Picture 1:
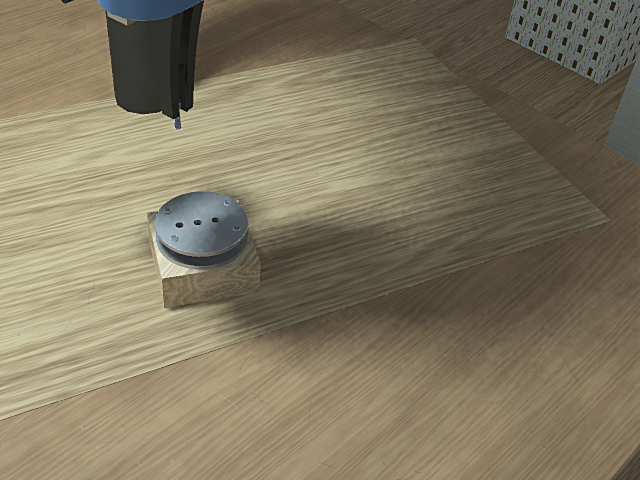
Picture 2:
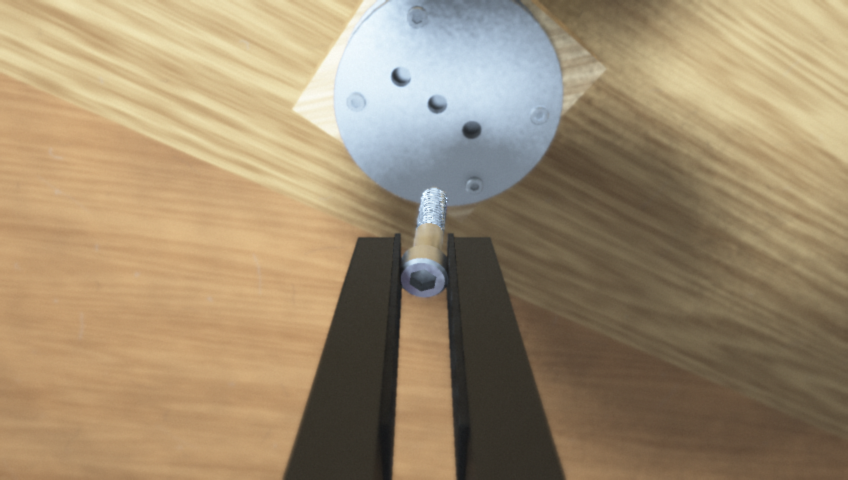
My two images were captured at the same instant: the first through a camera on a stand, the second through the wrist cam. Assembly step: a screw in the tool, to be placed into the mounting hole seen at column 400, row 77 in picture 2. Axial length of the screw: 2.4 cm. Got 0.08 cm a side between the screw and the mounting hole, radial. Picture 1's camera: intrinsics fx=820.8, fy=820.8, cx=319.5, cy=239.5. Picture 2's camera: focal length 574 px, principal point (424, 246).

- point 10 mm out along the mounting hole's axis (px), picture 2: (399, 87)
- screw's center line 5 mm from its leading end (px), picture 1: (177, 122)
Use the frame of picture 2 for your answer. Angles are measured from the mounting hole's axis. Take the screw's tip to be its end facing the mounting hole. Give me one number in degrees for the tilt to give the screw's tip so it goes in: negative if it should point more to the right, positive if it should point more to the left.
+5°
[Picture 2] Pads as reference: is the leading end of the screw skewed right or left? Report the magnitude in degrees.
right, 5 deg
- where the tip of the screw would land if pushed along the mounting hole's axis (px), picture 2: (430, 60)
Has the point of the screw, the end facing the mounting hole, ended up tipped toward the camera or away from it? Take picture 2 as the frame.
Toward the camera
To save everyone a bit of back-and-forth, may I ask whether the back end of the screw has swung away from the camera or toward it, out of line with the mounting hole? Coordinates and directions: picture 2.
Away
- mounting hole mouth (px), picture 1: (179, 225)
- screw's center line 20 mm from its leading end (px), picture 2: (425, 263)
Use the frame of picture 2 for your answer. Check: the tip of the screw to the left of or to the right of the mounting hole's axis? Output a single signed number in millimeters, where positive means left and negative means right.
-9
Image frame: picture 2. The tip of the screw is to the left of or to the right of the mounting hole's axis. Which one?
right
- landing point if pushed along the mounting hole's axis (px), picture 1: (182, 216)
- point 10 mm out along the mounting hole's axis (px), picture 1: (179, 215)
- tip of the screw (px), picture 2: (434, 198)
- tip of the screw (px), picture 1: (178, 127)
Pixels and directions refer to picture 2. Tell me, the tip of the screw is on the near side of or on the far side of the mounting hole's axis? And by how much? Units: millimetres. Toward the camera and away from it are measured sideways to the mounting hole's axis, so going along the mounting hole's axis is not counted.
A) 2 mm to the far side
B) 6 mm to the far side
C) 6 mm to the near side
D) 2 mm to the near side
C
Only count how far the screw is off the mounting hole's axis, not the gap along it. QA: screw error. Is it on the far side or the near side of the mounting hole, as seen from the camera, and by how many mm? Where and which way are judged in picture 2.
Near side, 6 mm
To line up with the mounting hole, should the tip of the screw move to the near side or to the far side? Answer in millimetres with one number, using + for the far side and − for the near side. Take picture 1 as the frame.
-10
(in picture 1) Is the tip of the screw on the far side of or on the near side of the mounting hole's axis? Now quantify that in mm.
far side, 10 mm
